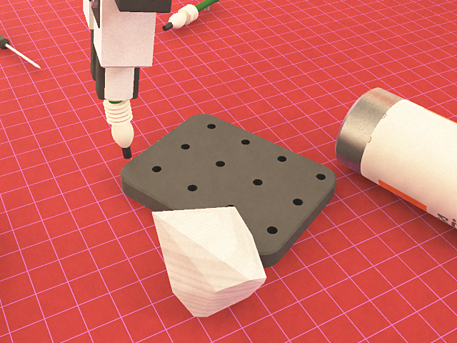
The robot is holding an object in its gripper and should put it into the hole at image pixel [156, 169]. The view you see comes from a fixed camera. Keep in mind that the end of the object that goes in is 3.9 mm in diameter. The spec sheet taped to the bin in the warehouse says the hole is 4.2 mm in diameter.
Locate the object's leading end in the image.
(127, 156)
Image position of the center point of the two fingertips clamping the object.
(113, 84)
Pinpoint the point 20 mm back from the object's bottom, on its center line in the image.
(120, 120)
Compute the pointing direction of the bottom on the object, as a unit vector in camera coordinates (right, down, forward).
[0.04, 0.75, 0.66]
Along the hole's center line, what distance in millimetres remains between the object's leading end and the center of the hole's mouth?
1.8 mm
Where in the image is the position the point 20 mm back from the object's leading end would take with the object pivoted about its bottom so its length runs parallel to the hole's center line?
(123, 120)
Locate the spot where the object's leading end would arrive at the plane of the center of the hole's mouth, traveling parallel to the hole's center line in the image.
(128, 159)
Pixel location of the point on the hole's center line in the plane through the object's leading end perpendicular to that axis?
(156, 166)
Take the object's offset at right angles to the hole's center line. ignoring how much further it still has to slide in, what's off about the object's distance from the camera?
it's too far
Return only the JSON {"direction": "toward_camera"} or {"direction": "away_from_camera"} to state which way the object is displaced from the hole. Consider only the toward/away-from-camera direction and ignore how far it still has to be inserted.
{"direction": "away_from_camera"}
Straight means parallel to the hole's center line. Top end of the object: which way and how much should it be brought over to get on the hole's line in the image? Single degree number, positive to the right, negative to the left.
4°
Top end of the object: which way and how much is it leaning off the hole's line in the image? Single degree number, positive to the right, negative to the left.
-4°
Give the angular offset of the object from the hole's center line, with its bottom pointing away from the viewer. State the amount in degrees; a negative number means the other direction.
-1
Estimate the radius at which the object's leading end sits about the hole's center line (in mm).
15.1 mm
